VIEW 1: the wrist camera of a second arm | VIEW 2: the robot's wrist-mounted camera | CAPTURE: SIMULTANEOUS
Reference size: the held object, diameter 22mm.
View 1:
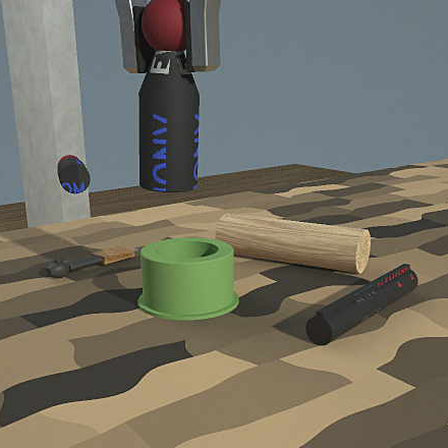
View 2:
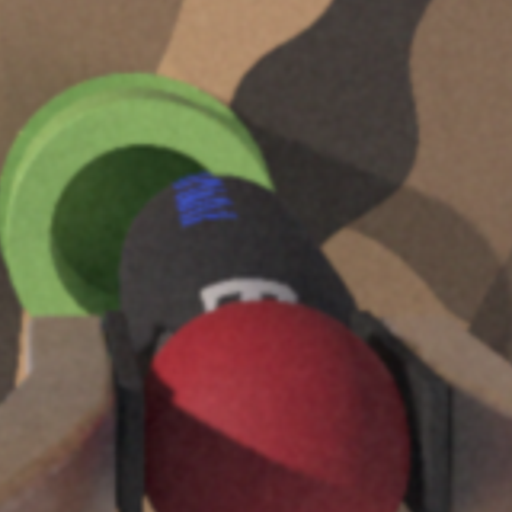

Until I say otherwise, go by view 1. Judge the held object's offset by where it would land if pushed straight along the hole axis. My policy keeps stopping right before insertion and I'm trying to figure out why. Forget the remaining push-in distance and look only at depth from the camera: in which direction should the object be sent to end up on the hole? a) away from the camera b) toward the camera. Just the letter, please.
b

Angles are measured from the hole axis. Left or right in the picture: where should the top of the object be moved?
Left

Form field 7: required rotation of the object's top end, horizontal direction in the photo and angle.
Left, 3°

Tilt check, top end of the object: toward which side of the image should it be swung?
Left

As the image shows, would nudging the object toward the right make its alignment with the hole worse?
No
